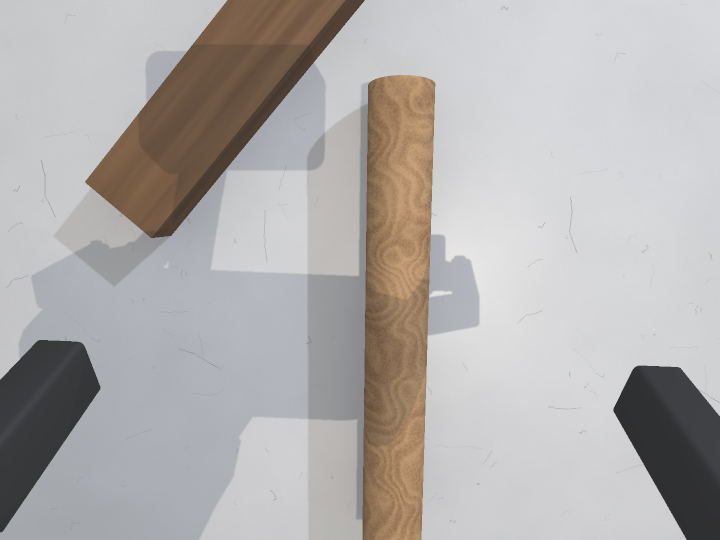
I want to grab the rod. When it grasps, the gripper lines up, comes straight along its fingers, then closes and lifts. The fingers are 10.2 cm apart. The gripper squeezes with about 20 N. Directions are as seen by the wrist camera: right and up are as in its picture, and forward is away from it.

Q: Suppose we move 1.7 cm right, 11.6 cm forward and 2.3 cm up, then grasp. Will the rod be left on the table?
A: No

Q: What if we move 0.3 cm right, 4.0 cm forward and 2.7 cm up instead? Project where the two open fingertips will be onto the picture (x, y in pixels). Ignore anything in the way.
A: [187, 239] and [547, 254]

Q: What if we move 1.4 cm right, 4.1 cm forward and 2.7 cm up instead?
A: [226, 239] and [585, 254]
